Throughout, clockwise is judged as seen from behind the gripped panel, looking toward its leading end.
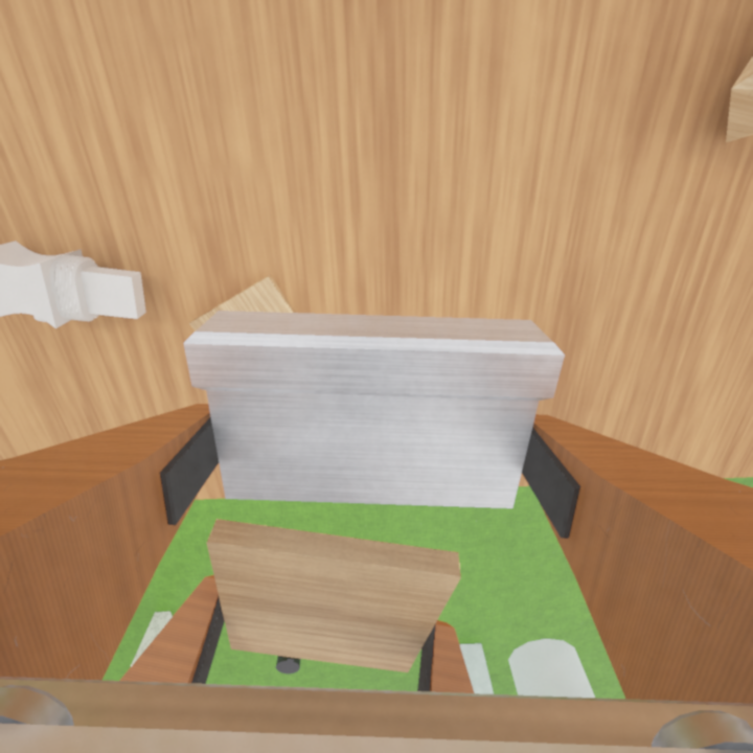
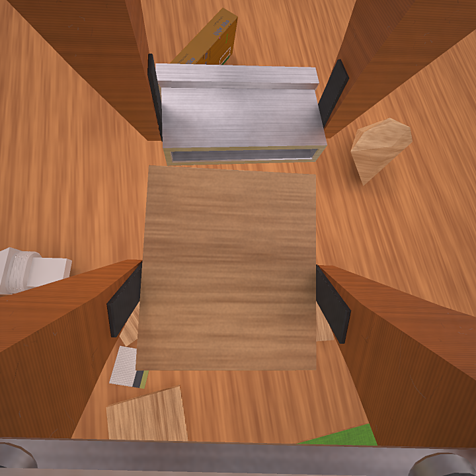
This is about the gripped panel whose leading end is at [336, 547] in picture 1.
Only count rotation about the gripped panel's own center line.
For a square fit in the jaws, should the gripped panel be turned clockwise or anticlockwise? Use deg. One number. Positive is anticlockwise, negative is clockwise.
4
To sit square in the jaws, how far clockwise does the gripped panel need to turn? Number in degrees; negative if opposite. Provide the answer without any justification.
-4
